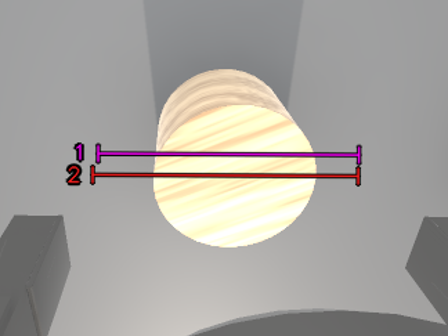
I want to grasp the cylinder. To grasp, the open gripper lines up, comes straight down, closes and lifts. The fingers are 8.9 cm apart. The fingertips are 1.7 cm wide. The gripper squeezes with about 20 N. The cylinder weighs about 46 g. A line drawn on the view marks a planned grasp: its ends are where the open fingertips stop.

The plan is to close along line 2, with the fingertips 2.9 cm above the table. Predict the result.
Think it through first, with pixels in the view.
Open fingertips: (92, 174) and (358, 176)
Way in: clear.
The fingers overlap it by 1.1 cm from their tips.
Width at the pads: 4.8 cm
Once gripped, the pads press on it head-on.
Weight: about 46 g
Center of mass: (226, 154), 0.3 cm horizontally from the middle of where it's gripped
The pads can hold that.
Answer: It's held firmly, and lifts cleanly.
